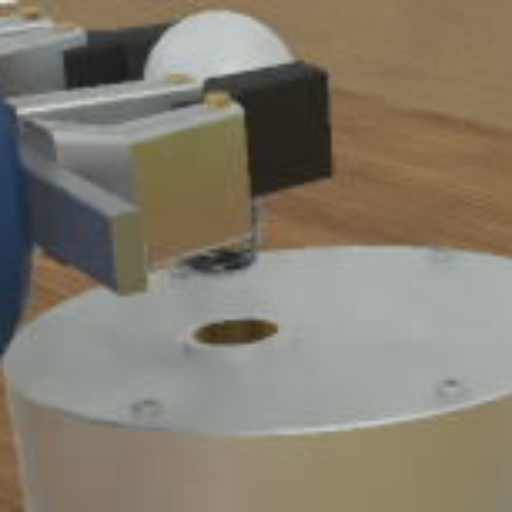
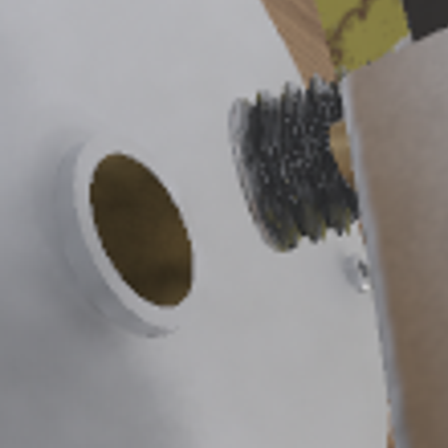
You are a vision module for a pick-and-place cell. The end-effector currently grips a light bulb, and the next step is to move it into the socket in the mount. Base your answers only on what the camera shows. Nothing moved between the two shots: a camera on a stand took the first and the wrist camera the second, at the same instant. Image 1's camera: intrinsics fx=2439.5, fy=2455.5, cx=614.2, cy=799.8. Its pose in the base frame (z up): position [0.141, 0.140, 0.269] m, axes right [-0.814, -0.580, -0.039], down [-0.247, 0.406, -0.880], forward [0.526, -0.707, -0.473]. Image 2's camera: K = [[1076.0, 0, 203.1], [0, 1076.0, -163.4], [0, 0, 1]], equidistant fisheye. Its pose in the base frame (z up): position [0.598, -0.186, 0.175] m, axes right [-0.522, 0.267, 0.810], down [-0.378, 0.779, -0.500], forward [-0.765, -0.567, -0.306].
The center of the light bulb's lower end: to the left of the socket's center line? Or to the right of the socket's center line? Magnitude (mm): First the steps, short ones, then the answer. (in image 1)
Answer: Leading end at x=218, y=258, socket at x=235, y=332
Gap along the axis ≈ 15.5 mm
Pushed straight in, it lands at x=226, y=330
Its miss has a component of 9.0 px to the left
Scale that way ≈ 4.78 px/mm
Offset = 9.0 / 4.78 = 1.9 mm
Final answer: left, 1.9 mm

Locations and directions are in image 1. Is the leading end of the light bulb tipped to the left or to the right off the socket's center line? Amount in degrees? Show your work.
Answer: Leading end at x=218, y=258
50 mm back along its center line: x=223, y=28
If it were straight, that would be at x=189, y=9
The difference has a component of 32.2 px to the right
At about 5.12 px/mm, that's 32.2 / 5.12 = 6.3 mm
Its rear end leans asin(6.3 / 50) = 7° that way, so its leading end points to the left
Final answer: left, 7°

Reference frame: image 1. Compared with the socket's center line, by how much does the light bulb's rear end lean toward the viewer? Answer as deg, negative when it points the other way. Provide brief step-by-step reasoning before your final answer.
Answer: If it were straight, the light bulb would be seen about 75° from end-on
It's seen about 61° from end-on
Its rear end leans 75 - 61 = 14° toward the viewer, so its leading end points away from the viewer
Final answer: 14

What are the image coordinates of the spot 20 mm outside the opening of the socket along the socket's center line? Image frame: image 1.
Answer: x=225, y=237

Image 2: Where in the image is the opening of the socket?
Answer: x=144, y=229

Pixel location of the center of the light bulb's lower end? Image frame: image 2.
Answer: x=254, y=176

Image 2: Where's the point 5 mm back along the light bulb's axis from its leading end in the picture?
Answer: x=302, y=163

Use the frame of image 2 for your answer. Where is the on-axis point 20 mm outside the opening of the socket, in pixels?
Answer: x=301, y=158

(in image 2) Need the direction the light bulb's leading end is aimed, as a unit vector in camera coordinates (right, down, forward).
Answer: [-0.94, 0.32, 0.14]

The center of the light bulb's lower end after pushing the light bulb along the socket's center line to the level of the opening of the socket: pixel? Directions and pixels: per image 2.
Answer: x=132, y=230
